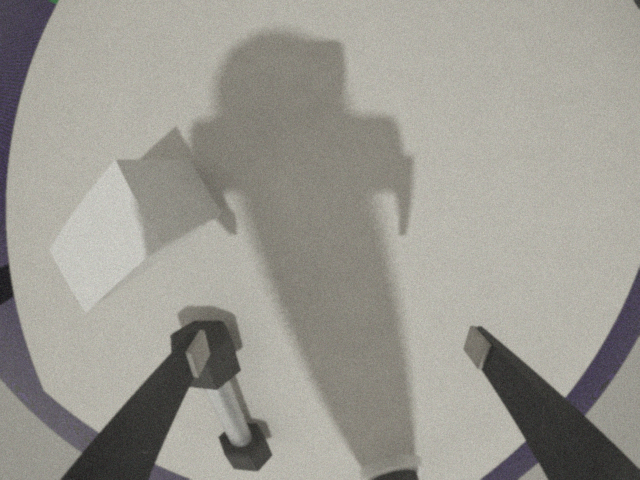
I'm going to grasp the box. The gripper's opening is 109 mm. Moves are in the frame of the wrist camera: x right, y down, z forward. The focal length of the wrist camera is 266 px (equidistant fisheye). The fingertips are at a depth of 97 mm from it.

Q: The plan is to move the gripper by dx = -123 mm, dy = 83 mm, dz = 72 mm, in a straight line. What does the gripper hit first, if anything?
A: Nothing

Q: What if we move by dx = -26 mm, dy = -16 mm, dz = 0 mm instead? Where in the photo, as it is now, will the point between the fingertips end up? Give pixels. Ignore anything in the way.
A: (273, 307)

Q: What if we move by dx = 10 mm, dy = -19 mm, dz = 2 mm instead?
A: (368, 299)

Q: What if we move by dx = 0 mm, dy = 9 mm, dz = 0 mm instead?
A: (341, 367)

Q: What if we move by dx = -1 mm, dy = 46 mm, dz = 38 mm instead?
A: (333, 393)

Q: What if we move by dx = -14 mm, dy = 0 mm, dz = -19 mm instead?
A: (304, 370)

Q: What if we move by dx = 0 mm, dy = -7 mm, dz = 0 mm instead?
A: (342, 332)

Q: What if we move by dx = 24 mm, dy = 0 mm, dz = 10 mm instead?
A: (395, 336)
